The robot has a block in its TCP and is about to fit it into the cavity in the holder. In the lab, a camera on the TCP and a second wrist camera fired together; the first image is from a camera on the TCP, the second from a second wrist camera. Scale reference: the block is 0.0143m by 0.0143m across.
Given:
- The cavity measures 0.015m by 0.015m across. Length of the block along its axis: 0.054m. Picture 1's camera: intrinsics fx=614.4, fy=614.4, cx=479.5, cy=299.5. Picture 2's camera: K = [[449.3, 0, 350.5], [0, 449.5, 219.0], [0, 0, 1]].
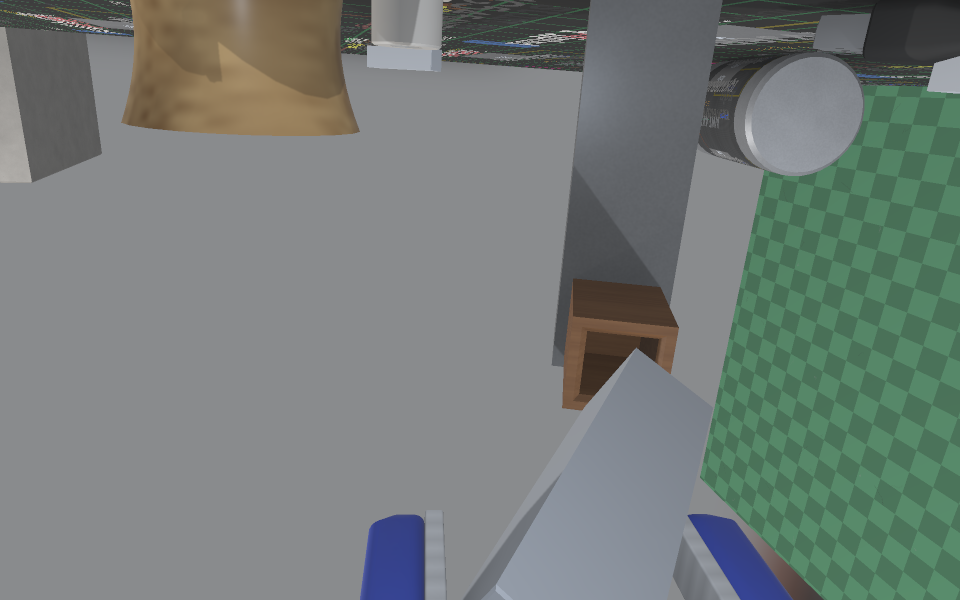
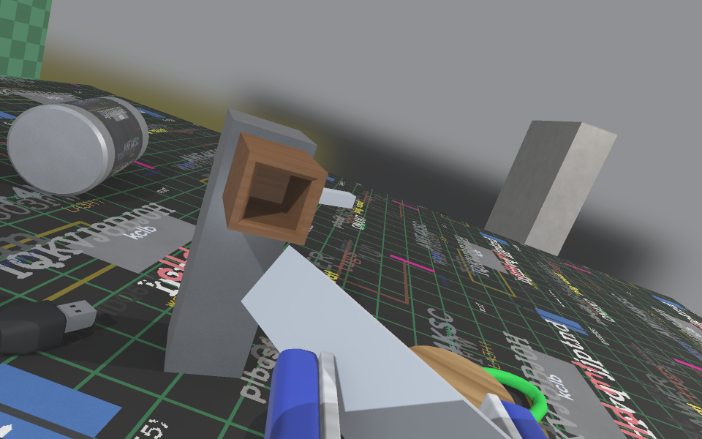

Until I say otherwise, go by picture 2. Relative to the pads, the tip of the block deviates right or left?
left

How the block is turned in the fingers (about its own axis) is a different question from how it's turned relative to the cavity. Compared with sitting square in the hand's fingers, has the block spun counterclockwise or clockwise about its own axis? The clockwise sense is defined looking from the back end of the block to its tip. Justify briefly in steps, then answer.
Across its tip, its midline runs from x=264, y=314 to x=309, y=261
Square in the fingers, that would run from x=276, y=318 to x=297, y=256
So it's rolled about 28° clockwise
So: clockwise

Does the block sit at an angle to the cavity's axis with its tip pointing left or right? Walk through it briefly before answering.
Tip at x=286, y=287
30 mm back along its center line: x=374, y=379
If it were straight, that would be at x=322, y=385
The difference has a component of 49.9 px right
At about 6.63 px/mm, that's 49.9 / 6.63 = 7.5 mm
Its back end leans asin(7.5 / 30) = 14° that way, so its tip points left
So: left

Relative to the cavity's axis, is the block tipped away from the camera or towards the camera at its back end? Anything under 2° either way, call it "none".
away

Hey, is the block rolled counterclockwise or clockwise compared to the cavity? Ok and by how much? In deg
28° clockwise

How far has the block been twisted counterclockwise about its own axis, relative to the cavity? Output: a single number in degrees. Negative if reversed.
-28

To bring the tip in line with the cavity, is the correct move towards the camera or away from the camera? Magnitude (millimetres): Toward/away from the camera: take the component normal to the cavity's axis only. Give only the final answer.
6.3 mm towards

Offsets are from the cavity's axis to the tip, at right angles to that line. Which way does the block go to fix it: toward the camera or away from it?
Toward the camera, 6.3 mm.

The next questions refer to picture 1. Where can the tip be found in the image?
x=646, y=406

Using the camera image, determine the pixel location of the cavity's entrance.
x=618, y=369

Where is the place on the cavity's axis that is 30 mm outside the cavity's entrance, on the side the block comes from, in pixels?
x=630, y=444

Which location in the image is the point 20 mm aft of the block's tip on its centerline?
x=615, y=474

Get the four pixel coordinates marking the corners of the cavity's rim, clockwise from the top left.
x=587, y=333, x=659, y=341, x=648, y=405, x=579, y=396

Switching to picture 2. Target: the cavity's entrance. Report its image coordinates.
x=278, y=201

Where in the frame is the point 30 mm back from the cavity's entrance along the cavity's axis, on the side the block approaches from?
x=301, y=245

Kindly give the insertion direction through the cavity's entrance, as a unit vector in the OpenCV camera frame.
[-0.30, -0.35, 0.89]

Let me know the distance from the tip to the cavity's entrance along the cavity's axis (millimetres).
32.7

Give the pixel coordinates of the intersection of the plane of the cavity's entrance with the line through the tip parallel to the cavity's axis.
x=265, y=230

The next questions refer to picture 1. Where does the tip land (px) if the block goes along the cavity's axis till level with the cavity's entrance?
x=628, y=331
